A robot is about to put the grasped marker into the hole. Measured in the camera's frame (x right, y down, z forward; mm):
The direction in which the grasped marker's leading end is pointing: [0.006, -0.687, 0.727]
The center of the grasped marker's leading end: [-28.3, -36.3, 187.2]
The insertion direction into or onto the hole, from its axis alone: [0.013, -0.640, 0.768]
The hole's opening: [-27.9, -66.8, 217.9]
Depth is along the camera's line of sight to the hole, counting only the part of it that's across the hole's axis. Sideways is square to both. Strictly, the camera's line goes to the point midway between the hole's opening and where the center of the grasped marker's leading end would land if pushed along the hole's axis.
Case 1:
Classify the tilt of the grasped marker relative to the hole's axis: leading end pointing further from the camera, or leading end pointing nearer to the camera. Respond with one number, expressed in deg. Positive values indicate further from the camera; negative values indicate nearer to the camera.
-3
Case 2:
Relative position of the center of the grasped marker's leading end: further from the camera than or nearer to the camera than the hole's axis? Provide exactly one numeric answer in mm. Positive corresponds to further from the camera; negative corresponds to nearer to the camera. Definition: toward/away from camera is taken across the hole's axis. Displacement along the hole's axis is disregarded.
4
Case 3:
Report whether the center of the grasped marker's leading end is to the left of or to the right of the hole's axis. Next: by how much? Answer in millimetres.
1 mm right
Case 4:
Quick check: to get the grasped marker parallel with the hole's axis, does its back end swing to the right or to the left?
left
